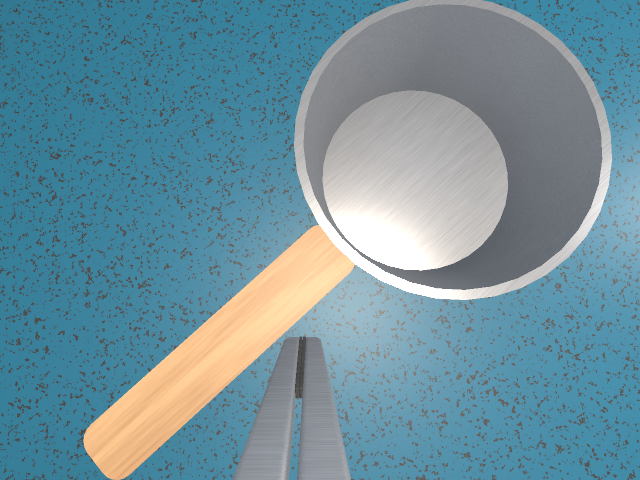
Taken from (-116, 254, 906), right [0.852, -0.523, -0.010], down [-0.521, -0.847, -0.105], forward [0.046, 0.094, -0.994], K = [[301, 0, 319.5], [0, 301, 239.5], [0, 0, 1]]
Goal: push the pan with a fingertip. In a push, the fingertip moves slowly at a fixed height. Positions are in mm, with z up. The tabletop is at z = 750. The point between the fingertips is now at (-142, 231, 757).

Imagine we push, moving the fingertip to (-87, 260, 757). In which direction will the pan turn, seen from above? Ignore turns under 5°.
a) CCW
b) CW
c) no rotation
c

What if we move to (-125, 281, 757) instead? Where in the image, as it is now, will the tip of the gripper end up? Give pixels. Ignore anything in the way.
(280, 235)

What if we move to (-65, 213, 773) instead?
(474, 291)
